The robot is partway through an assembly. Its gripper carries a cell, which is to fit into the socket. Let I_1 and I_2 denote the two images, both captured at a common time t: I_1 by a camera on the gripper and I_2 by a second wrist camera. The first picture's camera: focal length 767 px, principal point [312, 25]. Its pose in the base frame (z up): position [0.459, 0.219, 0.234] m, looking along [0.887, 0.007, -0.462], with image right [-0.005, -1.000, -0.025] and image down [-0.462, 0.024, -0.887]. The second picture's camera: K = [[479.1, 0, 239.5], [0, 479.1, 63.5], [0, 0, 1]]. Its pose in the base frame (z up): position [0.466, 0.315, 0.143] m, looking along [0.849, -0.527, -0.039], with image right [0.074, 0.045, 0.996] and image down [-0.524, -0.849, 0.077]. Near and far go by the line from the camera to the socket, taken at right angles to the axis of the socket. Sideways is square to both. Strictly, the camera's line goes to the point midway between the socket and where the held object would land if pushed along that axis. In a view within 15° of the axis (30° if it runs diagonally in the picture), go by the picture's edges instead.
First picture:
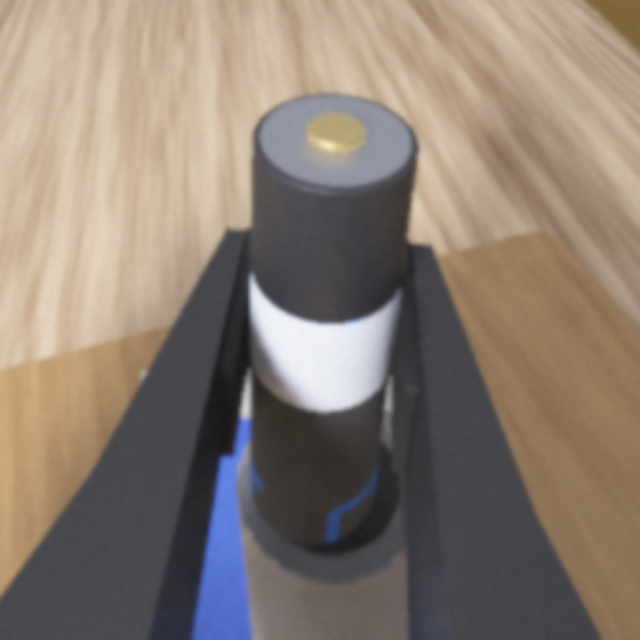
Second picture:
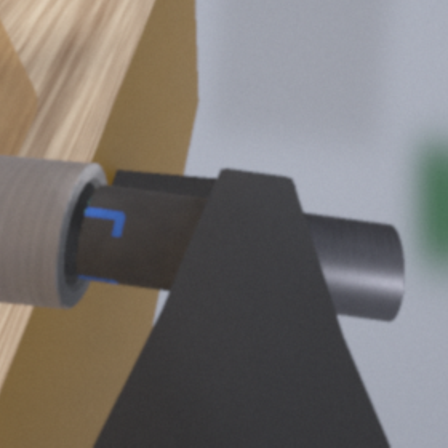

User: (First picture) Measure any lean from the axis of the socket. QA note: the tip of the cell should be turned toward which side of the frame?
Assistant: Right
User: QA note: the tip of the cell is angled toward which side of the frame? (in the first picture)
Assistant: Left
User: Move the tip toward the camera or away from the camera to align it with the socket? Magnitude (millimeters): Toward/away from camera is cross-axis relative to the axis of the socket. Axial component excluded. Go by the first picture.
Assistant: 2 mm away
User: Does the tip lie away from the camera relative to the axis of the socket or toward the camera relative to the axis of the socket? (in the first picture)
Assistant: Toward
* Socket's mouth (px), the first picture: [332, 476]
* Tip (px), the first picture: [312, 478]
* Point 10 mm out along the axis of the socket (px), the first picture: [331, 439]
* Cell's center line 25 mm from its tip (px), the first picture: [318, 378]
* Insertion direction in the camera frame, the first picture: [0.02, 0.89, 0.46]
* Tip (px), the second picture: [91, 230]
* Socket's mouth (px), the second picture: [86, 232]
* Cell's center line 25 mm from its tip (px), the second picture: [197, 244]
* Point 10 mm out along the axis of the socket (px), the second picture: [127, 236]
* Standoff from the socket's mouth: 2 mm
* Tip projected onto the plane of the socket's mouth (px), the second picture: [81, 229]
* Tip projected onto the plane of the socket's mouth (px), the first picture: [312, 487]
